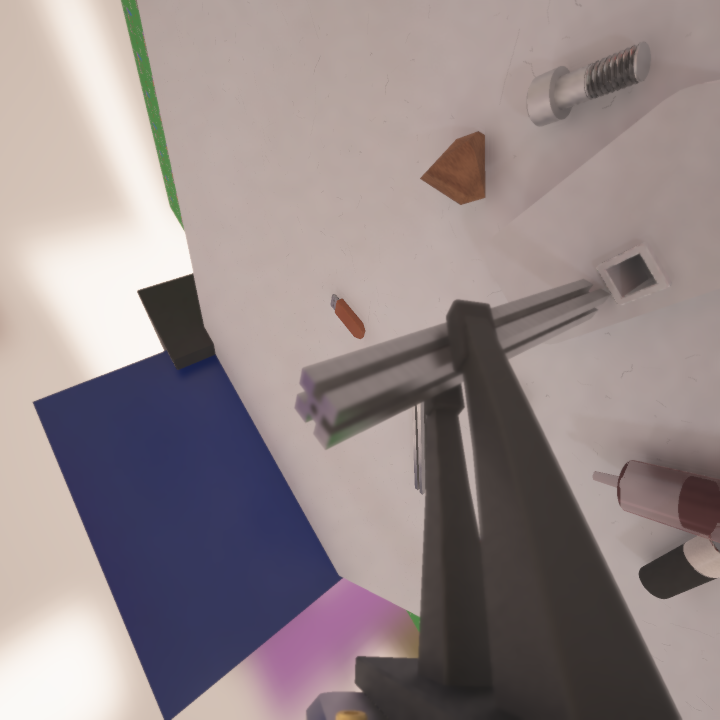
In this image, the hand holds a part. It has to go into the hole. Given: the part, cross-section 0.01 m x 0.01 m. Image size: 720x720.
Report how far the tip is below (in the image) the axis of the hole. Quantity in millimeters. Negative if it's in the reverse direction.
11.9
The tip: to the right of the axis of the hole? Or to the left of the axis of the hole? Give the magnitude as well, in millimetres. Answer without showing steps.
Left, 7.8 mm
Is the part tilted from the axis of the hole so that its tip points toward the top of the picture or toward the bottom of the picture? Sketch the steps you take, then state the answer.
Tip at x=587, y=298
50 mm back along its center line: x=514, y=328
If it were straight, that would be at x=497, y=357
The difference has a component of 31.3 px toward the top of the picture
At about 2.91 px/mm, that's 31.3 / 2.91 = 10.8 mm
Its tail end leans asin(10.8 / 50) = 12° that way, so its tip points toward the bottom of the picture
Final answer: Down
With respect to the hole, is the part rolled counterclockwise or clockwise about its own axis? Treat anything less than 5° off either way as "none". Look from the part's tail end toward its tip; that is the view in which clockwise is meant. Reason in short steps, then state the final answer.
Across its tip, its midline runs from x=574, y=291 to x=600, y=306
Matched to the hole, that would run from x=581, y=285 to x=594, y=311
So it's rolled about 31° counterclockwise
Final answer: Counterclockwise
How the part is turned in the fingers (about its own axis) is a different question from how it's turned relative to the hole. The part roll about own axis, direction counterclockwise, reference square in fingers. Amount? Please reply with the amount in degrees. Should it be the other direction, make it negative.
7
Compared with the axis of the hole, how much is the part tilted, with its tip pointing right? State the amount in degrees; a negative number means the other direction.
-1
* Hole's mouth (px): x=629, y=276
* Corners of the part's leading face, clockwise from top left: x=583, y=278, x=610, y=294, x=591, y=318, x=566, y=302
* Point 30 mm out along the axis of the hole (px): x=579, y=309
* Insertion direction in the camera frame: [0.80, -0.41, 0.44]
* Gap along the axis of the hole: 1.2 mm
